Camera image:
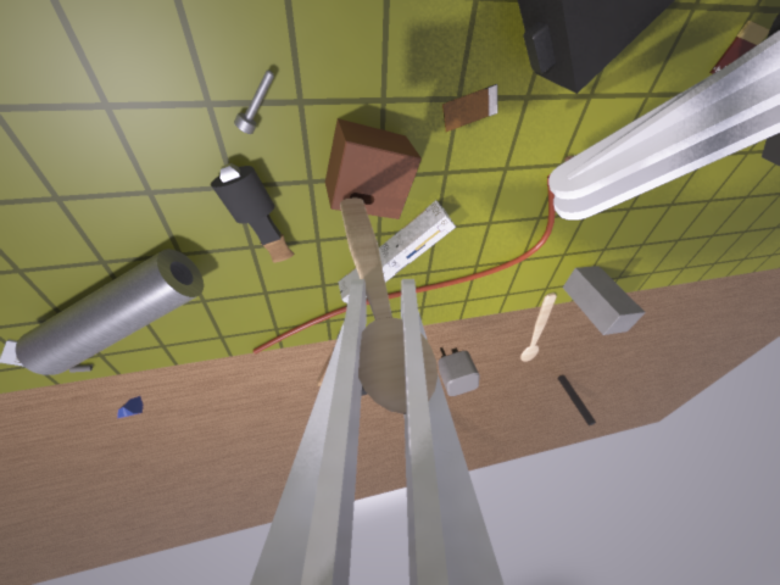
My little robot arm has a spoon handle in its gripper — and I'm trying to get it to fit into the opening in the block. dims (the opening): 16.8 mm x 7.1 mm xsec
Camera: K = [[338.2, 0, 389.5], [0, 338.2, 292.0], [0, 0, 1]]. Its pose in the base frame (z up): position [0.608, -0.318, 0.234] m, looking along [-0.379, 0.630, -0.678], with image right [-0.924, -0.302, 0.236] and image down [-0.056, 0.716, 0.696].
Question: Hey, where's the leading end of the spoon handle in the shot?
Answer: (351, 200)
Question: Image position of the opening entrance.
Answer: (362, 198)
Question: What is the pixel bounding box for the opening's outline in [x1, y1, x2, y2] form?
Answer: [349, 192, 374, 204]
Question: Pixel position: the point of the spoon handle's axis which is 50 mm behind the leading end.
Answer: (362, 240)
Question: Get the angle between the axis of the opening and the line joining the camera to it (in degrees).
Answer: 31°
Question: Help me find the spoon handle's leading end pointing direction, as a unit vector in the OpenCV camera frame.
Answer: [-0.20, -0.62, 0.76]
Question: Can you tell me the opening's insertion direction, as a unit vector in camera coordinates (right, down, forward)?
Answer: [-0.24, -0.70, 0.68]
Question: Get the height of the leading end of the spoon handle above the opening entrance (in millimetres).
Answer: 2 mm
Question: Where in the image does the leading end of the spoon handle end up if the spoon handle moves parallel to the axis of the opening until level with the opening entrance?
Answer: (350, 199)
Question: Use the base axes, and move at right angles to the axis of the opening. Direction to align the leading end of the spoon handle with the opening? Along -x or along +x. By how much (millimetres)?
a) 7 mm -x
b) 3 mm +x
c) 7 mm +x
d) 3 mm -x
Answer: a
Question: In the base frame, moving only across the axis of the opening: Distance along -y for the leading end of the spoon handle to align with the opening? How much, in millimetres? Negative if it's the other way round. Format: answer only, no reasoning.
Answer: 2
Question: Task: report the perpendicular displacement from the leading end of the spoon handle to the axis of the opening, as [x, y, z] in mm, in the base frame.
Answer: [-7.3, -1.9, 0.0]
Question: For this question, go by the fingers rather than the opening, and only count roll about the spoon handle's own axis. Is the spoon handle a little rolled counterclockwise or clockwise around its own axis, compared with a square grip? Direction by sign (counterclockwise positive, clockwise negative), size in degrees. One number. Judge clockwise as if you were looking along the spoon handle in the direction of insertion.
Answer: 1
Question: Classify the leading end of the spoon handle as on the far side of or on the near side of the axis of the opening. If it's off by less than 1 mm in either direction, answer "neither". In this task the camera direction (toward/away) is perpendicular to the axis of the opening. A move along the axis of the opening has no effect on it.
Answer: Near side
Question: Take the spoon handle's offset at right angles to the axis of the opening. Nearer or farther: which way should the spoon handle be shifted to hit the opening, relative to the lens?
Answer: Farther
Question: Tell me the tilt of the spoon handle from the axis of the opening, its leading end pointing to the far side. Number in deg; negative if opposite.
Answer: 6
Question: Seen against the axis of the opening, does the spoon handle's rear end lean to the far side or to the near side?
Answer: Near side
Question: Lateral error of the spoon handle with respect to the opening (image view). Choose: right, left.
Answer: Left
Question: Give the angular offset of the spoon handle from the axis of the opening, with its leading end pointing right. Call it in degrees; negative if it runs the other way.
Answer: 0
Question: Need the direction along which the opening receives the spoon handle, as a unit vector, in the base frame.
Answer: [0.00, 0.00, -1.00]
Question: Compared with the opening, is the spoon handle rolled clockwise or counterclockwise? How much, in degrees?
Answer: Counterclockwise, 18°
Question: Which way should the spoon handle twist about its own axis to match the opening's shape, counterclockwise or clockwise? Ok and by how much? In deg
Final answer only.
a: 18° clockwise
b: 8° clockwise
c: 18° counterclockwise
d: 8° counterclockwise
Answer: a
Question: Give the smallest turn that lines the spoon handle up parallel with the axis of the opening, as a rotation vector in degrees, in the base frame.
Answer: [-5, -4, 0]
